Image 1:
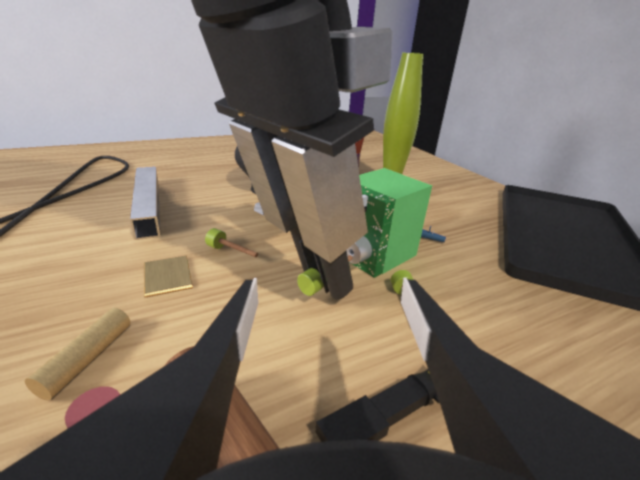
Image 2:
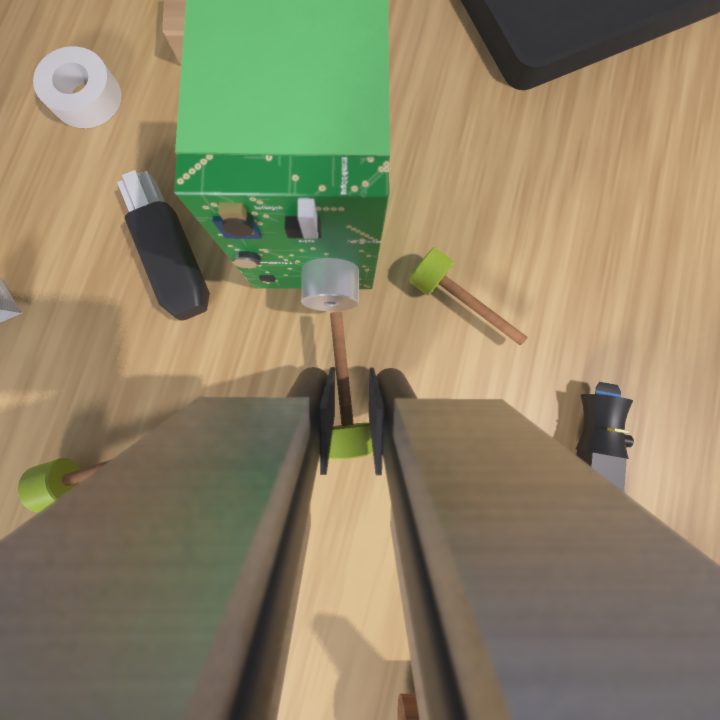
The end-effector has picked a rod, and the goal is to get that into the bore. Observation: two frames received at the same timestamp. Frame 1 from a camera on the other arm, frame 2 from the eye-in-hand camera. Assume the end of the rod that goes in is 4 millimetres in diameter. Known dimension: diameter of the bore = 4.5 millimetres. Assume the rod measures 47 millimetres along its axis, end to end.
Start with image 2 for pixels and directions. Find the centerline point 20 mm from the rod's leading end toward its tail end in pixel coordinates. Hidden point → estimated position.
(342, 372)
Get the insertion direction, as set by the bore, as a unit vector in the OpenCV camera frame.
[0.00, -0.99, 0.13]
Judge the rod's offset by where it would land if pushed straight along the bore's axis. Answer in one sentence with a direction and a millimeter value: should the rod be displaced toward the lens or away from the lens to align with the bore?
It should be displaced 2.7 mm toward the lens.
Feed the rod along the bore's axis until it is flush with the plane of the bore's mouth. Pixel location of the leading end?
(335, 306)
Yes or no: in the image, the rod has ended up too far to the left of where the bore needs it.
No
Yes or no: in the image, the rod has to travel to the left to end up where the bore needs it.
Yes
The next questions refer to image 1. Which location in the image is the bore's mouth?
(351, 252)
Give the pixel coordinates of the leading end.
(350, 257)
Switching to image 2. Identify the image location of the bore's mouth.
(330, 304)
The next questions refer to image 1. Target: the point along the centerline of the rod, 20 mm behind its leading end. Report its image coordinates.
(332, 268)
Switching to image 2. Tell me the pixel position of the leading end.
(335, 313)
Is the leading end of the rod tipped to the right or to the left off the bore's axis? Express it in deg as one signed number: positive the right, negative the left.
-6.3
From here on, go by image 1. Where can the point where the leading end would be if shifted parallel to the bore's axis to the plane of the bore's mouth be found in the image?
(352, 256)
